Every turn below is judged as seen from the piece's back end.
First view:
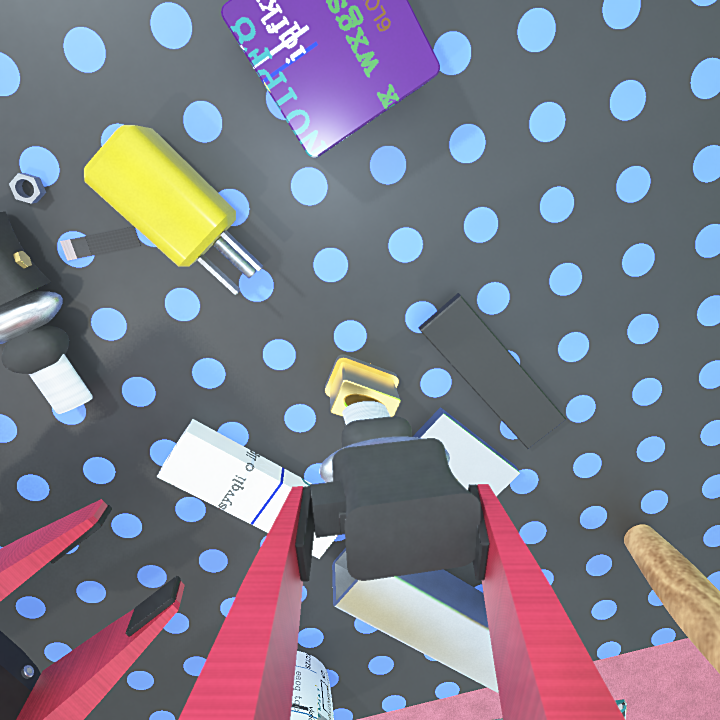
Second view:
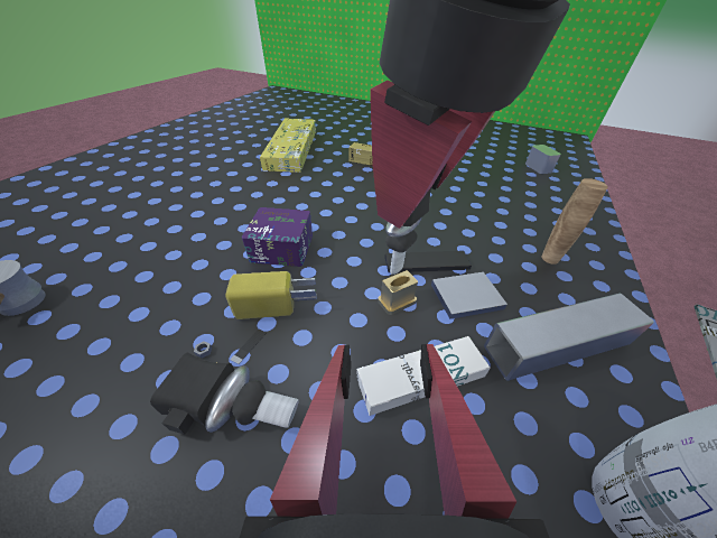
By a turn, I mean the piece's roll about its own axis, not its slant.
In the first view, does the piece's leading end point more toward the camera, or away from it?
away
